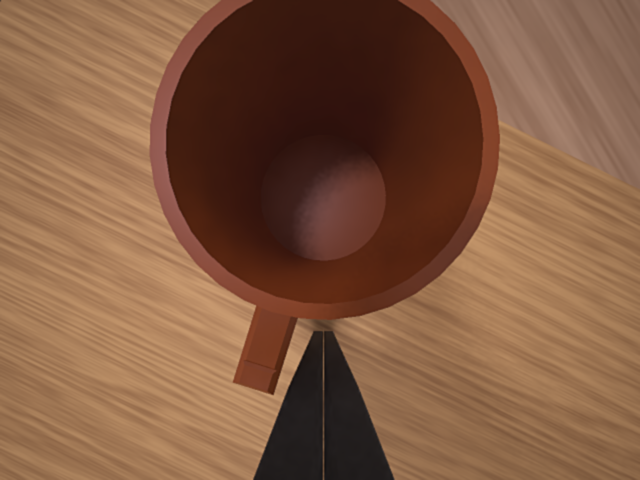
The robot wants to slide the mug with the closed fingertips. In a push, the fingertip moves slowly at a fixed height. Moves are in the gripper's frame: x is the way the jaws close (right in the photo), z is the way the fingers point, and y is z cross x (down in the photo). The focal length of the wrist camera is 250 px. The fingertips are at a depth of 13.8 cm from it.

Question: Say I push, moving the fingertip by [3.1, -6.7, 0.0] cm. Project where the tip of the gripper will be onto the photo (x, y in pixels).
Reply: [379, 213]

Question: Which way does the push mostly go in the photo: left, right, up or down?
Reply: up

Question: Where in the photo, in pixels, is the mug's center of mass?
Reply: [318, 201]

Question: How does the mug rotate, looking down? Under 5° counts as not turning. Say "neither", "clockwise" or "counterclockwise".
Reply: counterclockwise

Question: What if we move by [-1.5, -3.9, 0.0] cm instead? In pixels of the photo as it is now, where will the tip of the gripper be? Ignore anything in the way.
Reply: [294, 264]
